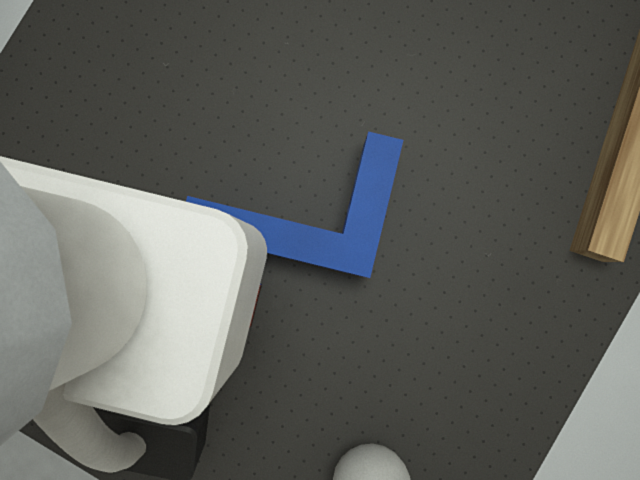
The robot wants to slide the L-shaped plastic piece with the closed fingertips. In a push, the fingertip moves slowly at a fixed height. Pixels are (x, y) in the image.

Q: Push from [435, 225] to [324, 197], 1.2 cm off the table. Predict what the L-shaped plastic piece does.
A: It slides, and turns counterclockwise by about 10° (seen from above).
